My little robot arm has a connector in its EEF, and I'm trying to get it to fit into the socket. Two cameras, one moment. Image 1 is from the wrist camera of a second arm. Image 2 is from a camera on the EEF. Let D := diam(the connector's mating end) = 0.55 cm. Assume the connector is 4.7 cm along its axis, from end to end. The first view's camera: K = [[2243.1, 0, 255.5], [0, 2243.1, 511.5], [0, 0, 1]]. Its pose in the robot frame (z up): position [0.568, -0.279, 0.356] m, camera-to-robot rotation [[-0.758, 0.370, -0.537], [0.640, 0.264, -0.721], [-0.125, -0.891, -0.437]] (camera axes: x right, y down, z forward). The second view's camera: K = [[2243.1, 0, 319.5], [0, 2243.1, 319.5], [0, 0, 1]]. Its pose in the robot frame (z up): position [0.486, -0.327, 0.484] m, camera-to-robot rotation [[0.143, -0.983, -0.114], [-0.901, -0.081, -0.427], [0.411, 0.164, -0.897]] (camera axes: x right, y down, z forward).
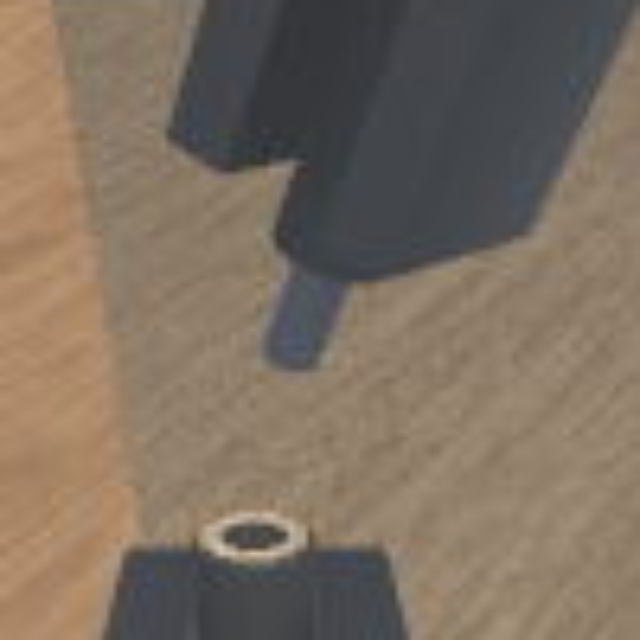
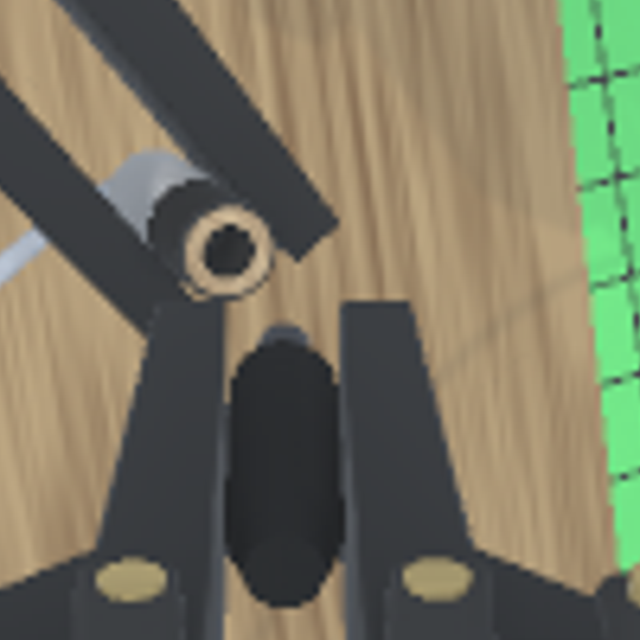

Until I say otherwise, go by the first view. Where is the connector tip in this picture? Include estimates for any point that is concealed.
[287, 362]
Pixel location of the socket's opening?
[253, 536]
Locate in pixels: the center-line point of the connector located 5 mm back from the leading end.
[305, 313]
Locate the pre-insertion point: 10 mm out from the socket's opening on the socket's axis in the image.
[252, 429]
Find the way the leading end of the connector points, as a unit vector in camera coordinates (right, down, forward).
[-0.31, 0.81, 0.50]
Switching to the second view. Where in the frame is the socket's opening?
[228, 252]
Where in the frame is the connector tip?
[283, 345]
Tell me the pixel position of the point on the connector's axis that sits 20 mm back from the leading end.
[284, 430]
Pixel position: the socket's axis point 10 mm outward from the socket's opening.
[258, 274]
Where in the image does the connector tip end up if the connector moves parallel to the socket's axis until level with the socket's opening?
[241, 311]
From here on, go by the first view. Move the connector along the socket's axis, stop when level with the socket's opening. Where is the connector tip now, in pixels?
[288, 506]
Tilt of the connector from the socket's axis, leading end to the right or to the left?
left
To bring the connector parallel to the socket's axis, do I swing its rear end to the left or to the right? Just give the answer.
left
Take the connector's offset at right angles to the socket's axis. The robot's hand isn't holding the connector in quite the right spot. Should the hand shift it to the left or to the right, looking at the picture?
It should shift it to the left.
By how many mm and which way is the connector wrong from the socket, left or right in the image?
3 mm right
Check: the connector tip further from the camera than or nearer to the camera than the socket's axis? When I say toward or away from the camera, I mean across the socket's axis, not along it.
further
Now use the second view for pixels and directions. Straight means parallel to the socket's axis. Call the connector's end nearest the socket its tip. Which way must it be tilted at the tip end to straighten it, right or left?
left
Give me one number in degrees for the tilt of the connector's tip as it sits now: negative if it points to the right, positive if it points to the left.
-19°
